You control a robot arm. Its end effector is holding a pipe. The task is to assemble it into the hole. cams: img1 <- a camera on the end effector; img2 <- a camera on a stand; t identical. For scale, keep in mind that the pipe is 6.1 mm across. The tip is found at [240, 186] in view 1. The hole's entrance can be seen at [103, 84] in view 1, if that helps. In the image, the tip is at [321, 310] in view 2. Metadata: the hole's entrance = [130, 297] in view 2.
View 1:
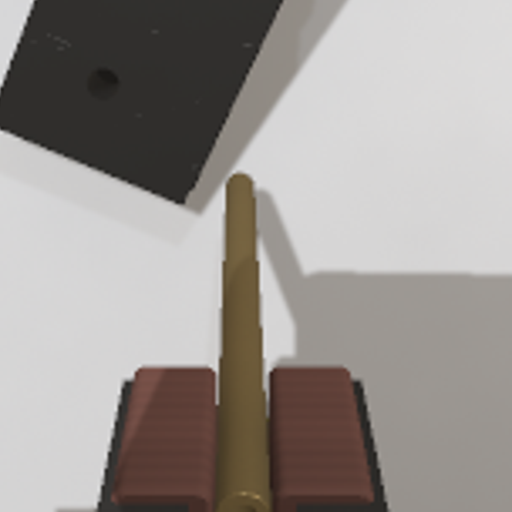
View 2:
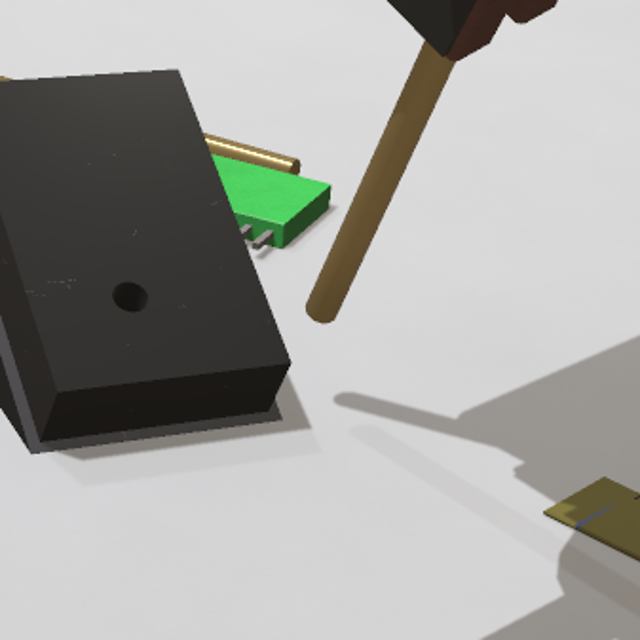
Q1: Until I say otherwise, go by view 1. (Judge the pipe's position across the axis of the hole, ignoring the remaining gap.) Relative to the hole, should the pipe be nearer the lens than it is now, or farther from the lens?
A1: Nearer
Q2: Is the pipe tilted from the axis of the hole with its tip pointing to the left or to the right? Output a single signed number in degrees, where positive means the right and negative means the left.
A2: 0
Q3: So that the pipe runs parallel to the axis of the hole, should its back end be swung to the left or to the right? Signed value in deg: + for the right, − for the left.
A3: 0
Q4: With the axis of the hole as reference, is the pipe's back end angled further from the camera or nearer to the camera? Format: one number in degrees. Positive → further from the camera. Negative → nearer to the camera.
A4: -1
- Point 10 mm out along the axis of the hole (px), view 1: [95, 97]
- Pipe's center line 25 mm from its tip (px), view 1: [240, 232]
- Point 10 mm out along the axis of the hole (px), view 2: [142, 263]
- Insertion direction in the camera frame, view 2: [-0.29, 0.62, 0.73]
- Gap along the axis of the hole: 1.2 mm
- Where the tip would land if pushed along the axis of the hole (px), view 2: [319, 313]
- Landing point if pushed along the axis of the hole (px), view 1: [240, 184]
